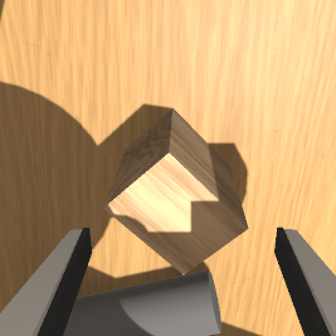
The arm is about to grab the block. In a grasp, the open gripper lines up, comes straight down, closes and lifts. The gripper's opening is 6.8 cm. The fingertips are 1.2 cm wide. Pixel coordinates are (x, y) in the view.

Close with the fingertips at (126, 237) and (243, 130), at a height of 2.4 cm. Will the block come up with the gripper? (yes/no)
yes
